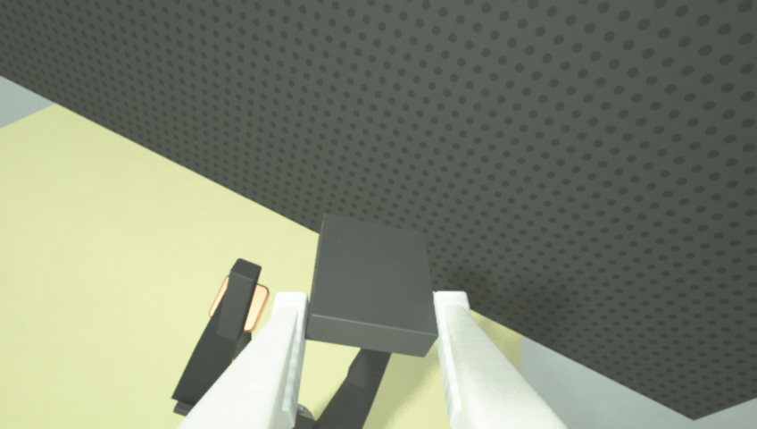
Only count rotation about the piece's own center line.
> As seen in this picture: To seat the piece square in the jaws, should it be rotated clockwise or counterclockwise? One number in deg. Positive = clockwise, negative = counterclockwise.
-16
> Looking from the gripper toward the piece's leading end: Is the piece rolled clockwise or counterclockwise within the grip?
Clockwise
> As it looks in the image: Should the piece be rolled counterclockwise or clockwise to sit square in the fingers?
Counterclockwise
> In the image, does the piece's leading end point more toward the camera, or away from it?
Away
